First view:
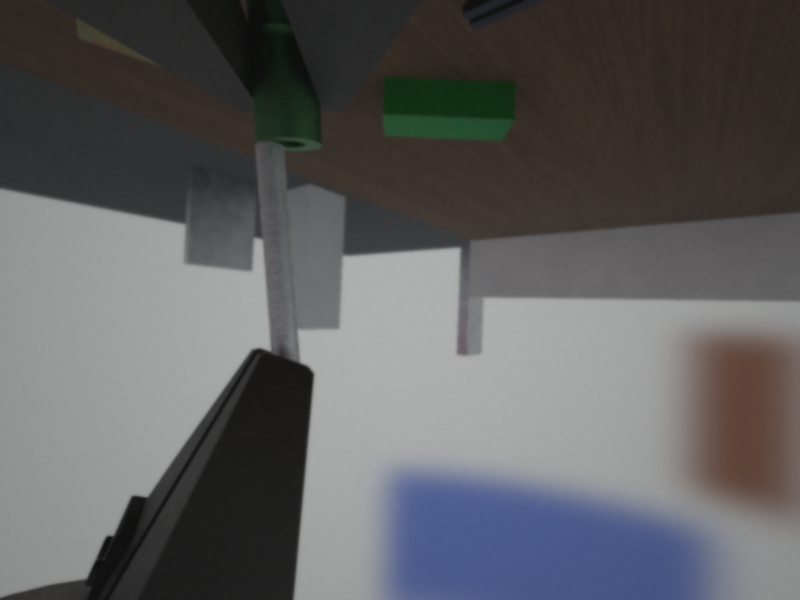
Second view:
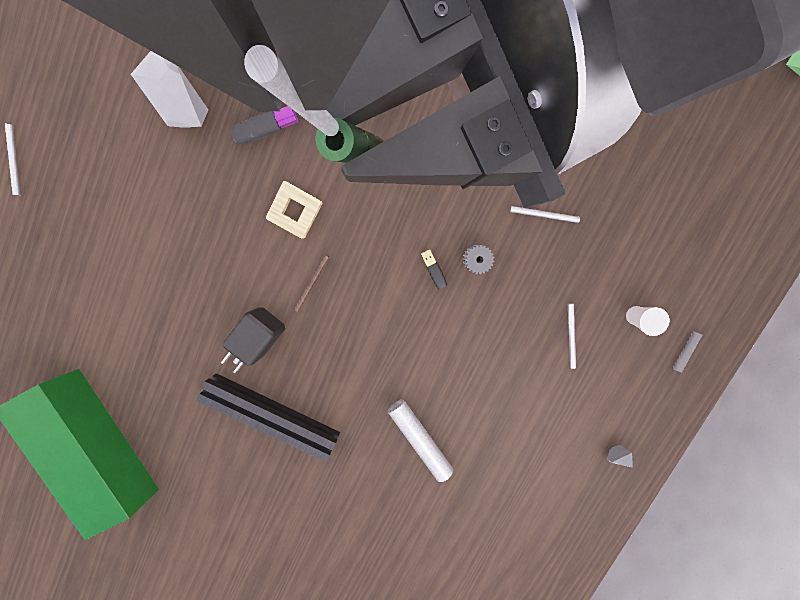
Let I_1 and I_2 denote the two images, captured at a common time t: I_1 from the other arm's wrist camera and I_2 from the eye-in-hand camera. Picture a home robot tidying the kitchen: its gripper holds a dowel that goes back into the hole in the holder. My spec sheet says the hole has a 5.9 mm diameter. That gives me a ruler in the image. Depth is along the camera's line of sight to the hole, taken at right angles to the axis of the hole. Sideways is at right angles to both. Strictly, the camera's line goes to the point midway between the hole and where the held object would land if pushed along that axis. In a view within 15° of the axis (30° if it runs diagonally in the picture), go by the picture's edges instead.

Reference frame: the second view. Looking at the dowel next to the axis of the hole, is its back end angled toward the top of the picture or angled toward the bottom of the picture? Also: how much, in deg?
5 degrees up

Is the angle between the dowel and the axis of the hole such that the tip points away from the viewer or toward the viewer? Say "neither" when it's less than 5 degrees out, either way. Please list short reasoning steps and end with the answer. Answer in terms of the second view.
Tip at (330, 127)
50 mm back along its center line: (275, 76)
If it were straight, that would be at (218, 85)
The difference has a component of 51.3 px toward the viewer
At about 5.72 px/mm, that's 51.3 / 5.72 = 9.0 mm
Its back end leans asin(9.0 / 50) = 10° that way, so its tip points away from the viewer
Final answer: away

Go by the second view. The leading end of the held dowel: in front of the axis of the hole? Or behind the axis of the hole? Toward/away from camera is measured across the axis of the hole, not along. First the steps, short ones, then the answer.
The second view: tip at (330, 127), hole at (334, 139)
The first view: tip at (269, 147), hole at (289, 144)
Let g be the gap along the axis, d the offset away from the second view's camera, and s the offset downward in the second view
s ≈ -3.0 mm
In the second view it looks 1.8 mm out along the axis: 0.36 g + 0.93 d + 0.03 s = 1.8
In the first view it looks 0.6 mm out along the axis: 0.98 g + 0.16 d + 0.1 s = 0.6
Solving: g = 0.6 mm, d = 1.8 mm
Final answer: behind

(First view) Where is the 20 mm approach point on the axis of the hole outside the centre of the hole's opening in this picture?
(294, 253)

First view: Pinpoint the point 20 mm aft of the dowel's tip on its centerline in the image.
(278, 256)

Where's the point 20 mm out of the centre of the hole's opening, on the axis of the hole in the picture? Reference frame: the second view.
(304, 130)

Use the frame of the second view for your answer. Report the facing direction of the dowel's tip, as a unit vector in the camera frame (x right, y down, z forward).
[0.01, -0.27, 0.96]

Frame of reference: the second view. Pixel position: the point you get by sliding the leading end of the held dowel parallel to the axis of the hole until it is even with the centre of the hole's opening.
(331, 127)

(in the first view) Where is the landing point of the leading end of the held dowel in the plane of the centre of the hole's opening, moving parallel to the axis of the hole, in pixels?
(269, 143)

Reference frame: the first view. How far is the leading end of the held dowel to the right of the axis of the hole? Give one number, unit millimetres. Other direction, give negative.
-3.5

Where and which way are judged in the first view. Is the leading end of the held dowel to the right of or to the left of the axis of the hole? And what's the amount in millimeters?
3.5 mm left
